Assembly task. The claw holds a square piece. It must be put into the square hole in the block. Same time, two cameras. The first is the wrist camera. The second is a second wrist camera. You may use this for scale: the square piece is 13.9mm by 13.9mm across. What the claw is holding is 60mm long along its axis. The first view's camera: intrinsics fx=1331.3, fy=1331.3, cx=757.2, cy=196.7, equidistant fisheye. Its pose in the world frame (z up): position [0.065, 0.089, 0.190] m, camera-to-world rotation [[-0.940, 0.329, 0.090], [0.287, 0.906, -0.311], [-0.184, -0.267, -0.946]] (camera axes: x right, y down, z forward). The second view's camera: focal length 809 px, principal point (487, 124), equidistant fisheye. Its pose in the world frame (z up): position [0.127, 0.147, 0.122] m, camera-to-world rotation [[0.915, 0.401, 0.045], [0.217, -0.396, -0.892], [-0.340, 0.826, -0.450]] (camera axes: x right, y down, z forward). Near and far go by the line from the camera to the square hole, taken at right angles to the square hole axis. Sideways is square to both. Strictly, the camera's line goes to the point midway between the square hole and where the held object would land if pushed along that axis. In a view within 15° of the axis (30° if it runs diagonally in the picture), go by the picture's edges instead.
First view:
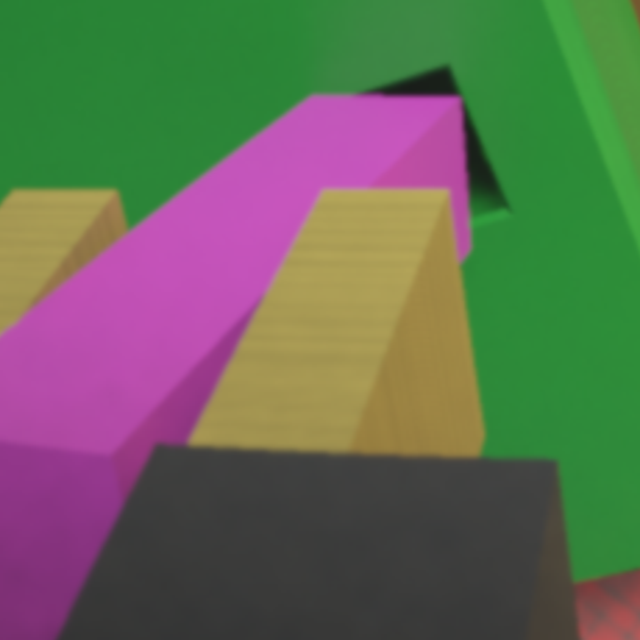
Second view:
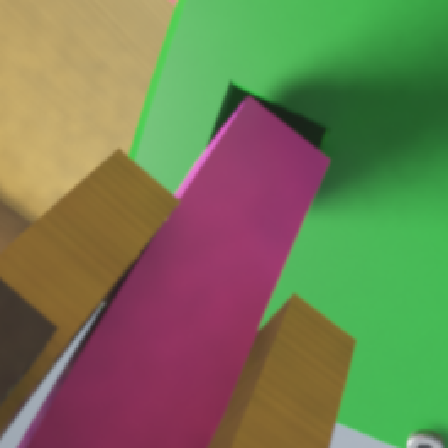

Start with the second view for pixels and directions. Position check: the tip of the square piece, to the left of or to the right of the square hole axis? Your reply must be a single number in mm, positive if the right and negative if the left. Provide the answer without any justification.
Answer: +0.5
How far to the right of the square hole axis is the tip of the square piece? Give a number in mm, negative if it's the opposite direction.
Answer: +0.5
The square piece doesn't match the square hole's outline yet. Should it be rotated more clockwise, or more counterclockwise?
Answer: It should be rotated more counterclockwise.
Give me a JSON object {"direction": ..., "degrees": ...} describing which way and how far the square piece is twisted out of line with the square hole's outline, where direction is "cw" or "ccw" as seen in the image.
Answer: {"direction": "cw", "degrees": 17}
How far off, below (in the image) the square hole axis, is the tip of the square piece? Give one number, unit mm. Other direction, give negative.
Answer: +0.6
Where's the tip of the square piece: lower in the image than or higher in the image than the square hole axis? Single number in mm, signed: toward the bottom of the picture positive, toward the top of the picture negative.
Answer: +0.6
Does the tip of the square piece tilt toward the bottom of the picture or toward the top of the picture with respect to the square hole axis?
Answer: up
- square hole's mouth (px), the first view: (403, 165)
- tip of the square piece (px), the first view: (391, 172)
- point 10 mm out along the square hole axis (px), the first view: (378, 216)
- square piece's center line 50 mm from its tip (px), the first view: (116, 460)
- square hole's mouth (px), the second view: (261, 151)
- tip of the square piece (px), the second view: (262, 160)
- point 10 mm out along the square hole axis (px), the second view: (238, 180)
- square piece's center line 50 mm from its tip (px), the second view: (112, 441)
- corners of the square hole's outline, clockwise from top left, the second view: (232, 85), (325, 130), (290, 214), (202, 171)
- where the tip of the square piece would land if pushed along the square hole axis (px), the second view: (265, 155)
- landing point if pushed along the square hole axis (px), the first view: (395, 164)
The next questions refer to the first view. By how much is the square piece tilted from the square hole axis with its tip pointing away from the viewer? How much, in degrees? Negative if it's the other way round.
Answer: +3
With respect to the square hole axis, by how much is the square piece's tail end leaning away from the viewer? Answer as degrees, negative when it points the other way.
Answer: -3
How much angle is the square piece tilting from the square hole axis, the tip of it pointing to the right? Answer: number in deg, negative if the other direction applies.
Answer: +8
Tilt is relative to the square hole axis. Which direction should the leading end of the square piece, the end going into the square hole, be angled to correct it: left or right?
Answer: left
